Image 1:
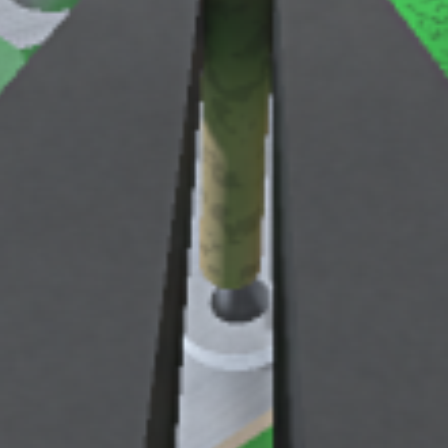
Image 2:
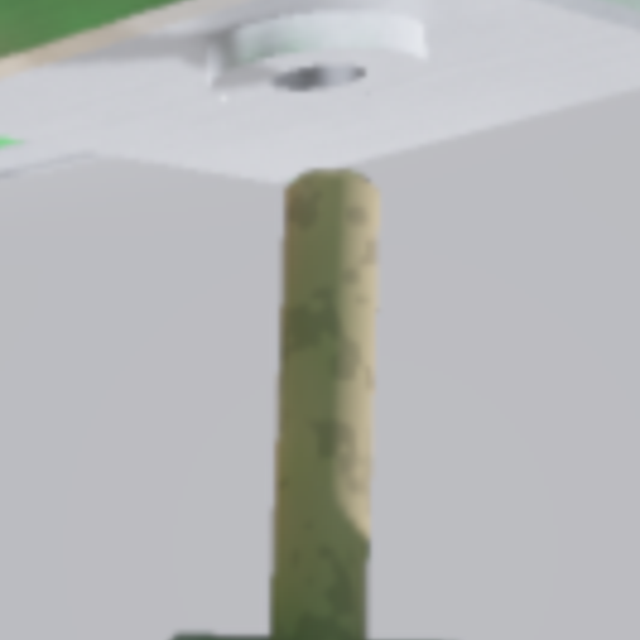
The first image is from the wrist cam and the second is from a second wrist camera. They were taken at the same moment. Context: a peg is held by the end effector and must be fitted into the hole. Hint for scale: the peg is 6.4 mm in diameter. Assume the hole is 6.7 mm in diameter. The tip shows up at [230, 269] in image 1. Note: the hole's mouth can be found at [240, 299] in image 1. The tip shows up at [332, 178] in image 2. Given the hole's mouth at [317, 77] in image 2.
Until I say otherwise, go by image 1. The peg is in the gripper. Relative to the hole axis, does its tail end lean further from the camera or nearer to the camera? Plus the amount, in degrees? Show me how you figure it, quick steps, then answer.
If it were straight, the peg would be seen about 43° from end-on
It's seen about 36° from end-on
Its tail end leans 43 - 36 = 7° nearer to the camera, so its tip points further from the camera
So: nearer, 7 degrees
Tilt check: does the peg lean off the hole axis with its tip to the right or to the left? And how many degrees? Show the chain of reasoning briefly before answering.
Tip at [230, 269]
30 mm back along its center line: [236, 77]
If it were straight, that would be at [193, 53]
The difference has a component of 38.3 px to the right
At about 10.55 px/mm, that's 38.3 / 10.55 = 3.6 mm
Its tail end leans asin(3.6 / 30) = 7° that way, so its tip points to the left
So: left, 7 degrees
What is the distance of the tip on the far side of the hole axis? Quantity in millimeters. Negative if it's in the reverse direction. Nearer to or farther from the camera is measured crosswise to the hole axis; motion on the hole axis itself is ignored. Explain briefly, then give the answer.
Image 1: tip at [230, 269], hole at [240, 299]
Image 2: tip at [332, 178], hole at [317, 77]
Let g be the gap along the axis, d the offset away from image 1's camera, and s the offset to the right in image 1
s ≈ -0.6 mm
In image 1 it looks 3.3 mm out along the axis: 0.67 g + 0.74 d = 3.3
In image 2 it looks 6.7 mm out along the axis: 0.97 g + 0.24 d + 0.03 s = 6.7
Solving: g = 7.5 mm, d = -2.3 mm
So: -2.3
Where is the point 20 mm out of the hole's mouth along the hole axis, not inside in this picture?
[218, 167]
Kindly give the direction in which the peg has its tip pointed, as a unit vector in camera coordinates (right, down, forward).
[-0.04, 0.75, 0.67]
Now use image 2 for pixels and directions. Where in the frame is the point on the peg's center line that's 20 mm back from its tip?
[323, 469]
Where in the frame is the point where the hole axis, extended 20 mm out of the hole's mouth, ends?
[349, 367]
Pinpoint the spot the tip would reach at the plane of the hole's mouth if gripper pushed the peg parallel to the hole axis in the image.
[320, 68]
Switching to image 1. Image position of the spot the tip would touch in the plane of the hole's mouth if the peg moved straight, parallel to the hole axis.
[238, 317]
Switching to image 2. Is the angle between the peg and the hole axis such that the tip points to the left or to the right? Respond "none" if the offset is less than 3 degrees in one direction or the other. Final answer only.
right
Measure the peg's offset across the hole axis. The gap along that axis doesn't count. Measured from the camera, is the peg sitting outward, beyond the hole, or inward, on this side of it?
Inward
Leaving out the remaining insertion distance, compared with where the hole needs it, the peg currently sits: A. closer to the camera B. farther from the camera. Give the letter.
A
